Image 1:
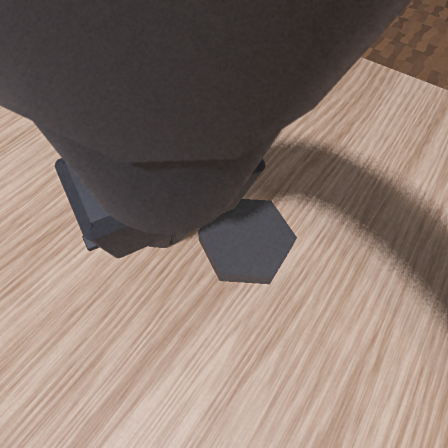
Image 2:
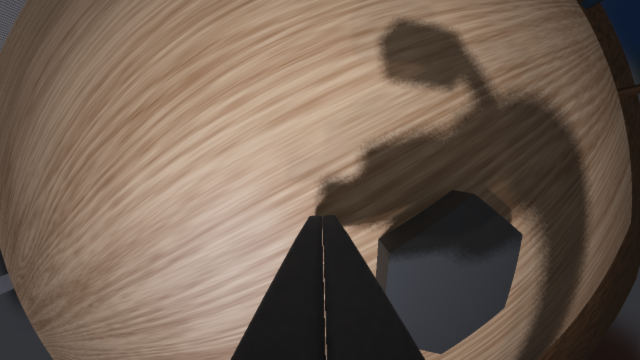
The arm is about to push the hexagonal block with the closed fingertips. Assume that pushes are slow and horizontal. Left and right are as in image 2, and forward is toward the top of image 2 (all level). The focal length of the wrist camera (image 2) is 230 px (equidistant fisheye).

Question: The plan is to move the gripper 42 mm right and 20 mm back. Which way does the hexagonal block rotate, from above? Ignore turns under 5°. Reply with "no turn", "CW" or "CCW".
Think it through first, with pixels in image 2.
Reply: The push goes from [322, 223] to [411, 261].
In image 2, it goes mostly right.
The center of mass is at [451, 280]. Projected to the push's height, it's at [447, 275].
The push's line passes through the center of mass.
Pushing right, through the center of mass, slides it with almost no turn.
Answer: no turn

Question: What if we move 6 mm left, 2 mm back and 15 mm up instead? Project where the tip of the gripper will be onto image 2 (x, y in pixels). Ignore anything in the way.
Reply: [306, 237]

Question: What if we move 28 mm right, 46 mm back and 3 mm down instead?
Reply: [376, 306]

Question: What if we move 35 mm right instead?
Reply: [402, 221]

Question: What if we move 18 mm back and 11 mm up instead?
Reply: [322, 272]
